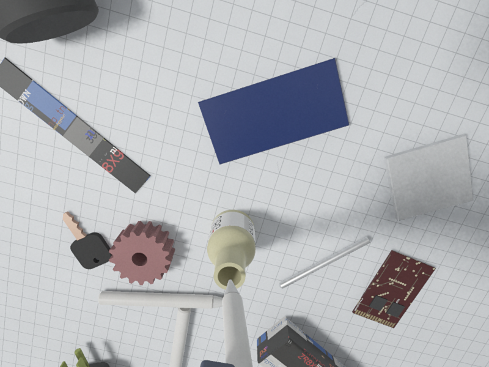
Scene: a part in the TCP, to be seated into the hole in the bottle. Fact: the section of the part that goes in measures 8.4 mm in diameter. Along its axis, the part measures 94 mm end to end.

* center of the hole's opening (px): [229, 276]
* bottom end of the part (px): [230, 281]
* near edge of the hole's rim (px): [230, 266]
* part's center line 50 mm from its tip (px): [238, 357]
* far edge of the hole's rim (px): [228, 286]
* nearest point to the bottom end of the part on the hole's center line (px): [228, 285]
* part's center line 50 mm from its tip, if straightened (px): [224, 364]
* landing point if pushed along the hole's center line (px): [230, 272]

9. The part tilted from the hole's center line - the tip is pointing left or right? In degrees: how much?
left, 5°

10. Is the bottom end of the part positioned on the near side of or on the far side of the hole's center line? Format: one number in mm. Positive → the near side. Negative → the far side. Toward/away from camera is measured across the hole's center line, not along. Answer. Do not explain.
+2.4

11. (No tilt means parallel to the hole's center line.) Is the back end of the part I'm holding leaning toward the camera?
Yes.

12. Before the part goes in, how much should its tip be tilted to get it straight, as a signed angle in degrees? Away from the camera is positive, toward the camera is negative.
-4°
